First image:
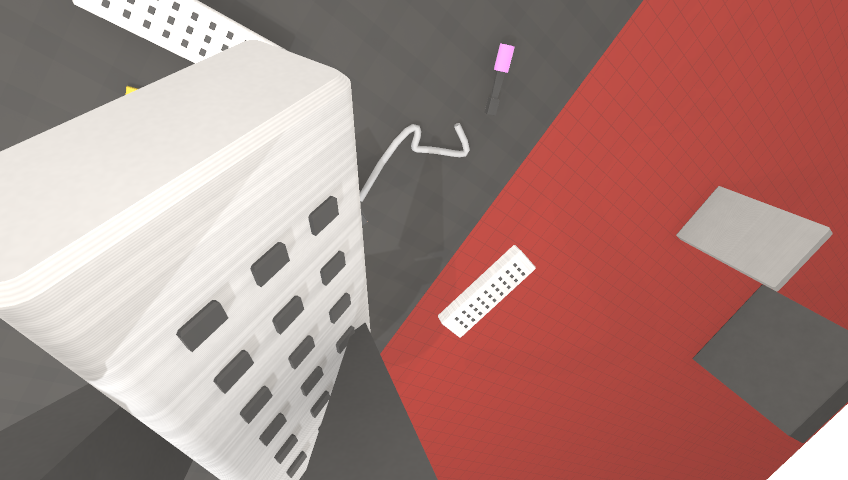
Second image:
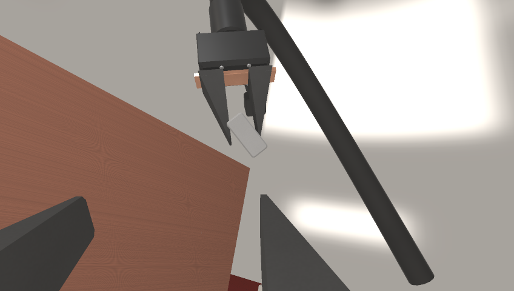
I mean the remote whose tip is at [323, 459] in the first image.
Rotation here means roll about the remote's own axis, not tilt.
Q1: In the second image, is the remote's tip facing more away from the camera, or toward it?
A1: toward

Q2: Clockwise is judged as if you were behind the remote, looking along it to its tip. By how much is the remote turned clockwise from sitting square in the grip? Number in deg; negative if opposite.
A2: +31.9

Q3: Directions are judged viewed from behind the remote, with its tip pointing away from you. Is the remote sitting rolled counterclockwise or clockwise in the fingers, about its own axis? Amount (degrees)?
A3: 31.9 degrees clockwise

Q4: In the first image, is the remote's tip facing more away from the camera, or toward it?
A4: away
